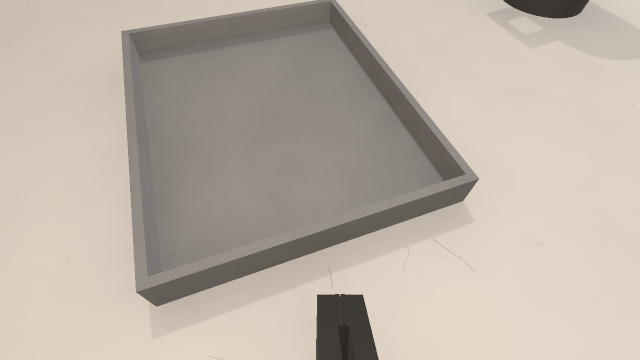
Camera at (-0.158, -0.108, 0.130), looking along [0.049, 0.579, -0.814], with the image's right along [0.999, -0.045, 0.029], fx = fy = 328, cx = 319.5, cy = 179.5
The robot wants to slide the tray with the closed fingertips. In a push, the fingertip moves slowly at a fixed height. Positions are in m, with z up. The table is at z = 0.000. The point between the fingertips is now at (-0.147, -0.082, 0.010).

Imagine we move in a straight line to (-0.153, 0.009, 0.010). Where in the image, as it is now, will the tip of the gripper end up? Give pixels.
(313, 127)

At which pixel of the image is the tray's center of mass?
(272, 112)

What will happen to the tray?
It slides, and turns counterclockwise by about 10° (seen from above).

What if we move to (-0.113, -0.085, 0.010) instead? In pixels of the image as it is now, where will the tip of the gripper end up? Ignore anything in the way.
(435, 324)

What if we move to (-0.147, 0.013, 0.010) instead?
(324, 123)
